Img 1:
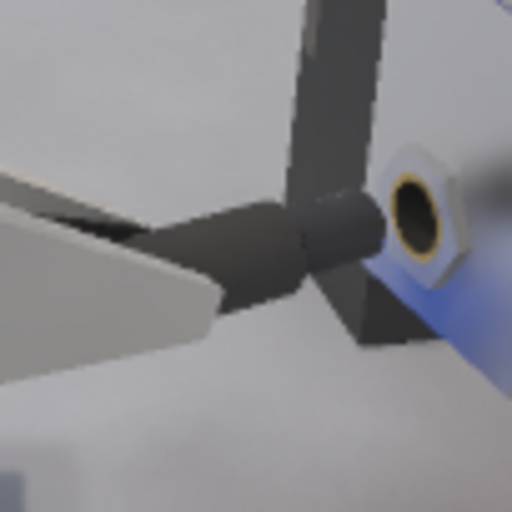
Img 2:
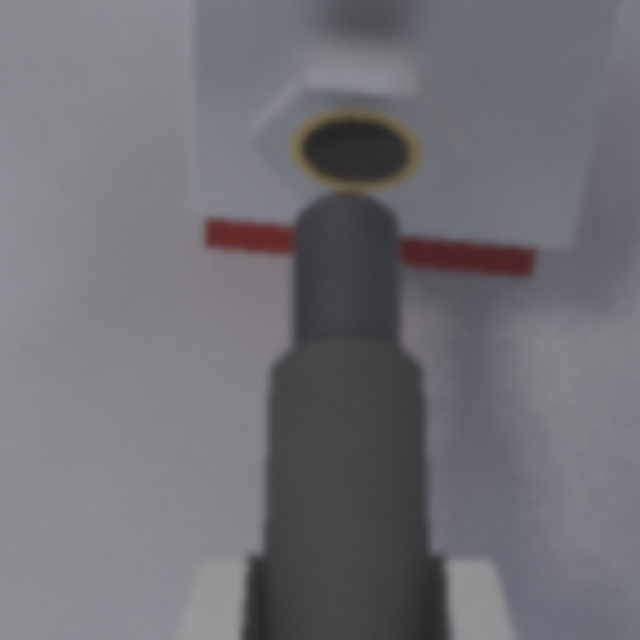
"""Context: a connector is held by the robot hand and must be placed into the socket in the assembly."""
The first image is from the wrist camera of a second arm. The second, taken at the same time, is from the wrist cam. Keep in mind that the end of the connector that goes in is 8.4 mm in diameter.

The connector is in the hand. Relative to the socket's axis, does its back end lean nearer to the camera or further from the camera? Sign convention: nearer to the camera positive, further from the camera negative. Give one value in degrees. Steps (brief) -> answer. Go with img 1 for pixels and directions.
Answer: Leading end at (371, 221)
20 mm back along its center line: (236, 259)
If it were straight, that would be at (229, 253)
The difference has a component of 4.5 px nearer to the camera
At about 4.02 px/mm, that's 4.5 / 4.02 = 1.1 mm
Its back end leans asin(1.1 / 20) = 3° that way, so its leading end points further from the camera
=> 3
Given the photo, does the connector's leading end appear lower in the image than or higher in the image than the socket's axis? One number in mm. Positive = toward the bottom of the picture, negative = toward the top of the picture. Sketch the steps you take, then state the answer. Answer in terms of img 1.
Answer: Leading end at (371, 221), socket at (415, 217)
Gap along the axis ≈ 6.3 mm
Pushed straight in, it lands at (414, 211)
Its miss has a component of 6.1 px toward the top of the picture
Scale that way ≈ 8.42 px/mm
Offset = 6.1 / 8.42 = 0.7 mm
=> -0.7
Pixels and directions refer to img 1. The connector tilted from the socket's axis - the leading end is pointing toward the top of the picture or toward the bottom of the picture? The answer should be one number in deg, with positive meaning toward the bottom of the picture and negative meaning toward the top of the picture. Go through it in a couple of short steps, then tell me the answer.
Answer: Leading end at (371, 221)
20 mm back along its center line: (236, 259)
If it were straight, that would be at (229, 253)
The difference has a component of 7.5 px toward the bottom of the picture
At about 8.76 px/mm, that's 7.5 / 8.76 = 0.9 mm
Its back end leans asin(0.9 / 20) = 3° that way, so its leading end points toward the top of the picture
=> -3
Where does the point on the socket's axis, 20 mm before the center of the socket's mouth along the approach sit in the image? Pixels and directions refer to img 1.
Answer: (276, 248)
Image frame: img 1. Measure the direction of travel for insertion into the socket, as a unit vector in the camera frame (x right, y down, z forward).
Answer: [0.89, -0.10, 0.45]
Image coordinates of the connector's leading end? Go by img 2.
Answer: (346, 212)
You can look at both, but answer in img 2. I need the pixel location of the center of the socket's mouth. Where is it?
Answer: (355, 151)
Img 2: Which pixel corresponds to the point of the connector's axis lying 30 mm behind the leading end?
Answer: (346, 604)
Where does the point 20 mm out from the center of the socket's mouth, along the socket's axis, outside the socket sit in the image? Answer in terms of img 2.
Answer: (337, 379)
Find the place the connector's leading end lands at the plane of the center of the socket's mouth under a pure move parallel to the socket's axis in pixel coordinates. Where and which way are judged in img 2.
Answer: (352, 145)
